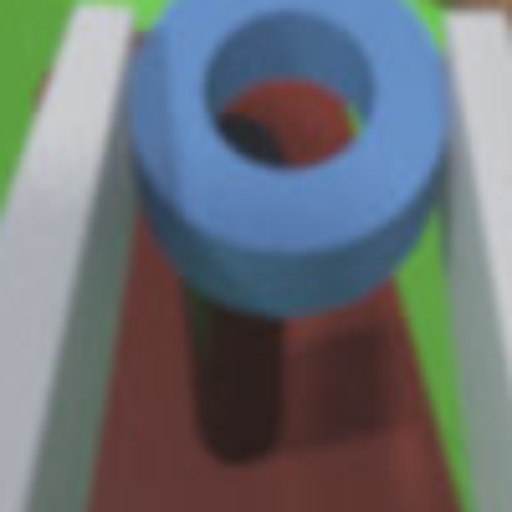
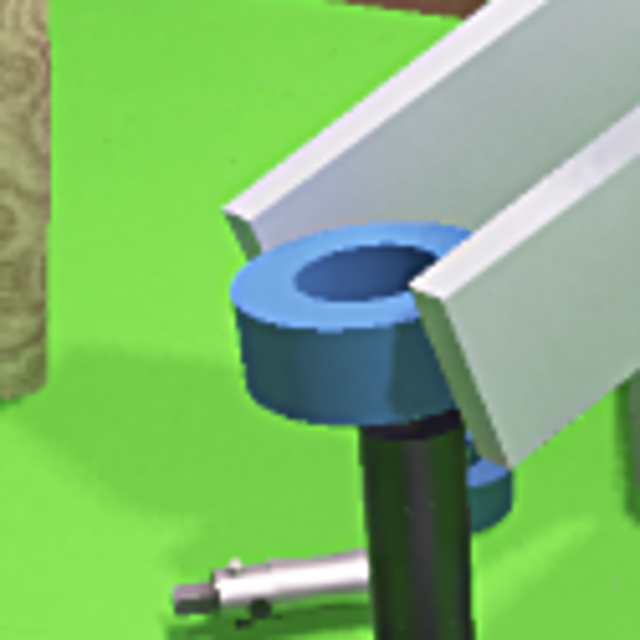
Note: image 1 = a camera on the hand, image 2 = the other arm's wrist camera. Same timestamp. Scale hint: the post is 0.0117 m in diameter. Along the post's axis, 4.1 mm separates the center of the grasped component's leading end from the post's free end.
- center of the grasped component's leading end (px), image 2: [378, 367]
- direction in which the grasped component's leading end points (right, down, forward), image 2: [0.12, 0.85, 0.51]
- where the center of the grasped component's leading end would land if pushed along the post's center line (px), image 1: [287, 174]
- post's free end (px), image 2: [410, 417]

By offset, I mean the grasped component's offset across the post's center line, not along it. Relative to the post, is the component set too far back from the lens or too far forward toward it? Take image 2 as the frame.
Too far back from the lens, 4.8 mm.
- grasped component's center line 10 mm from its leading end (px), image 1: [289, 92]
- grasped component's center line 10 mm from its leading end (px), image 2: [368, 280]
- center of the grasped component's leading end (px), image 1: [288, 153]
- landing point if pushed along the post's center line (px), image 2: [380, 401]

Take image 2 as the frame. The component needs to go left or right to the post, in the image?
Right
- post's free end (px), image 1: [229, 171]
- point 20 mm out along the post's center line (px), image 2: [399, 237]

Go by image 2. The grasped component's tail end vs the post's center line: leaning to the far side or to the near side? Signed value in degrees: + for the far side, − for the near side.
-2

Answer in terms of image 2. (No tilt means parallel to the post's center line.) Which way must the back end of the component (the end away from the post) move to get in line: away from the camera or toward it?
Away from the camera
